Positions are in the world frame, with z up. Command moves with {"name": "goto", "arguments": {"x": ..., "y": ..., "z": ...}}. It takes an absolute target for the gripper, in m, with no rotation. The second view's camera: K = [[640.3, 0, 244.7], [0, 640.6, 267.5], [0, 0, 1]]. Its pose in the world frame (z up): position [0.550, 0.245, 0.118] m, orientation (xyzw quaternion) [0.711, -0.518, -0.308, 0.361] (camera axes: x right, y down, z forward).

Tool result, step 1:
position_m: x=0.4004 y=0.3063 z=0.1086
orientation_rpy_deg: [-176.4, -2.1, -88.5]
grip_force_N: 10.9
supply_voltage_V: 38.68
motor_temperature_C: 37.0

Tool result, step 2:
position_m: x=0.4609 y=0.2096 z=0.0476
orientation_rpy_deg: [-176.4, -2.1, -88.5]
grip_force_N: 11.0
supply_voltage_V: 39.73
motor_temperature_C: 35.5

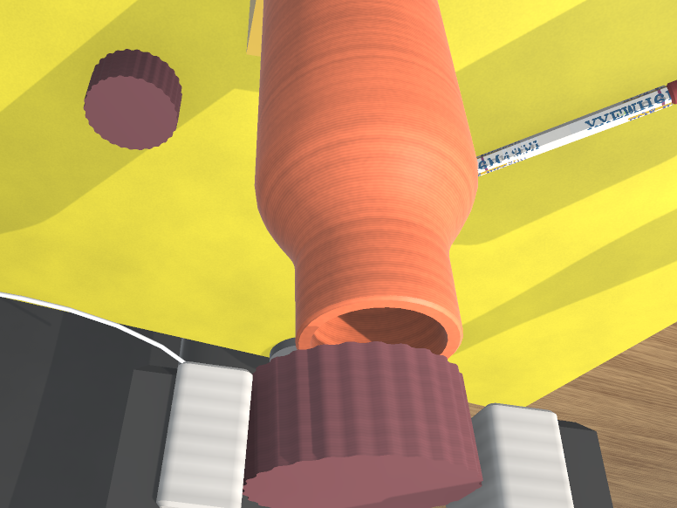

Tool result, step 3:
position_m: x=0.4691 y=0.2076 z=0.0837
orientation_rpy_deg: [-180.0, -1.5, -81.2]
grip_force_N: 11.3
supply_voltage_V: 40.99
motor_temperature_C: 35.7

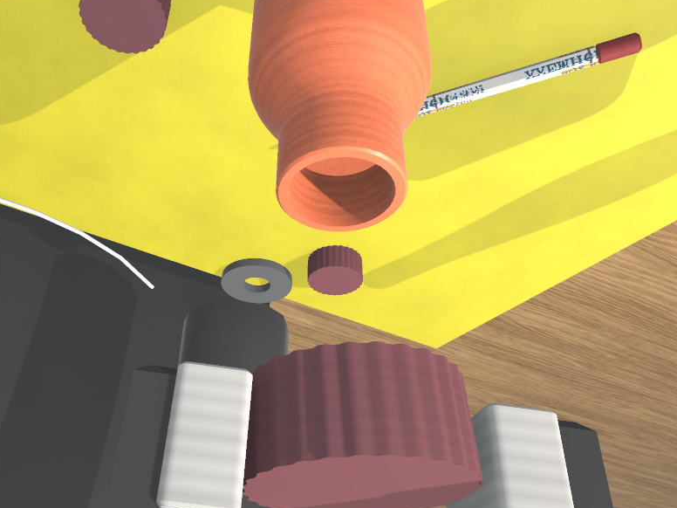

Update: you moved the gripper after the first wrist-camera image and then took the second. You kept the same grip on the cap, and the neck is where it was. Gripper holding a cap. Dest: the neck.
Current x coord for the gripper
0.4691 m
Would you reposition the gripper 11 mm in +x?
{"name": "goto", "arguments": {"x": 0.4801, "y": 0.2076, "z": 0.0837}}
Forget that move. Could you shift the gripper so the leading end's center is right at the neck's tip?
{"name": "goto", "arguments": {"x": 0.4605, "y": 0.2045, "z": 0.0391}}
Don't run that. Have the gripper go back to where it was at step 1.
{"name": "goto", "arguments": {"x": 0.4004, "y": 0.3063, "z": 0.1086}}
